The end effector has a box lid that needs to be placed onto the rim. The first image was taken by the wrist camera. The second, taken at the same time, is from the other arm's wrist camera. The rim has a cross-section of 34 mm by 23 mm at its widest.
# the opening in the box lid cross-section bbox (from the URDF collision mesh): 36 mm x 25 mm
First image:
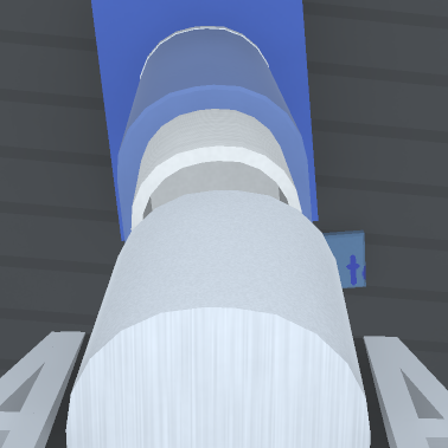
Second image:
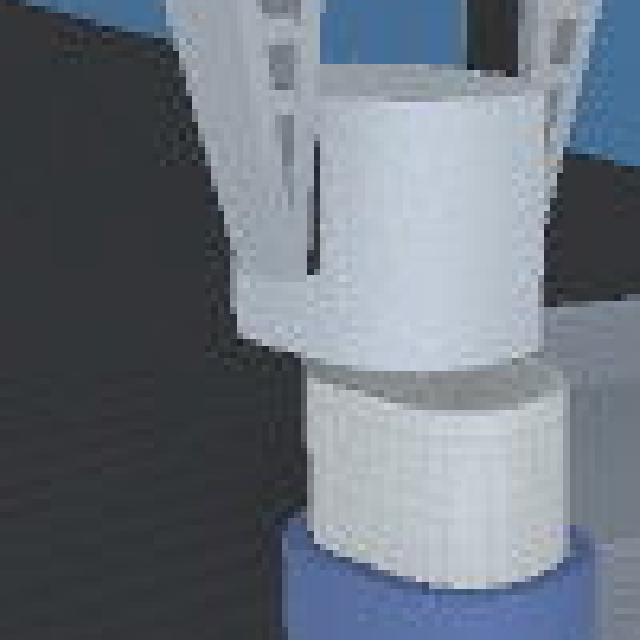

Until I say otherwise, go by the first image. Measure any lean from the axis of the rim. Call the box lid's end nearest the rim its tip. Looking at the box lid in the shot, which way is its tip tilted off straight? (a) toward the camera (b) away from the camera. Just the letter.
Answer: a
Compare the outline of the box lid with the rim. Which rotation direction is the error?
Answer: Clockwise
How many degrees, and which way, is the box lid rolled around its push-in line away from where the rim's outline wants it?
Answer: 6° clockwise.
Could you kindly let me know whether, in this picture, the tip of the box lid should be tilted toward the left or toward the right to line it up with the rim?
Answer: The tip should be tilted toward the left.
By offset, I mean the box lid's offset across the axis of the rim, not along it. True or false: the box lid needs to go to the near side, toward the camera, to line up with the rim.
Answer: True
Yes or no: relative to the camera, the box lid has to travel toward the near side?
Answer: Yes
